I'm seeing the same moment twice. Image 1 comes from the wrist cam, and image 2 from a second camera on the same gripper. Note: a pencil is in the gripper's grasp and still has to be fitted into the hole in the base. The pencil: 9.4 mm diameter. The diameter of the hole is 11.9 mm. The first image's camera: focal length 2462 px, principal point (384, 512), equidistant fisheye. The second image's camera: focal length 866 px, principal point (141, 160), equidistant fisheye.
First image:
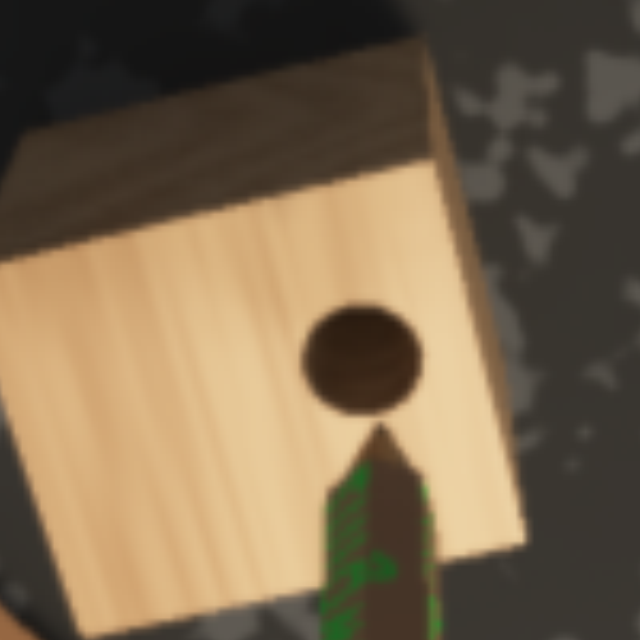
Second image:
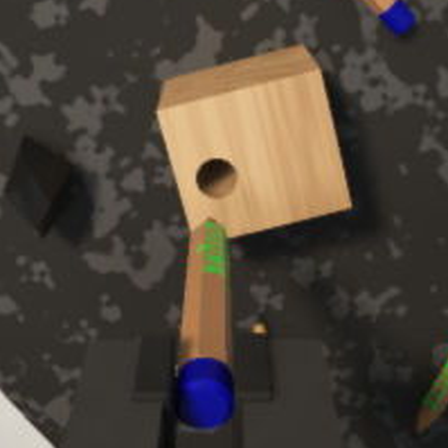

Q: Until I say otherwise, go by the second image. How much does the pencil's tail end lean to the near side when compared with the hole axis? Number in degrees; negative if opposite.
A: 2
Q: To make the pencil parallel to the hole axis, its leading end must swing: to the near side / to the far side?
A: near side
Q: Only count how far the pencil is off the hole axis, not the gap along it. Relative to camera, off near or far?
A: Far
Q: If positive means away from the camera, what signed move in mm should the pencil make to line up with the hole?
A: -3.5 mm
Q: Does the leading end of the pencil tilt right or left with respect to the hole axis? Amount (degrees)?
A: 0°
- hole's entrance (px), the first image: (362, 360)
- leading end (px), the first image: (380, 426)
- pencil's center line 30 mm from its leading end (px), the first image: (381, 599)
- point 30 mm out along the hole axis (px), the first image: (360, 495)
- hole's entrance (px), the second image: (216, 178)
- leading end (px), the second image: (210, 218)
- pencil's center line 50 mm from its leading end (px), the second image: (207, 295)
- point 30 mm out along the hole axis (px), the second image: (217, 215)
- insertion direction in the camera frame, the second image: [0.08, -0.28, 0.96]
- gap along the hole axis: 23.2 mm
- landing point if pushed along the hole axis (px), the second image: (210, 190)
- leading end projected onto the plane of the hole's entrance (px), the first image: (380, 327)
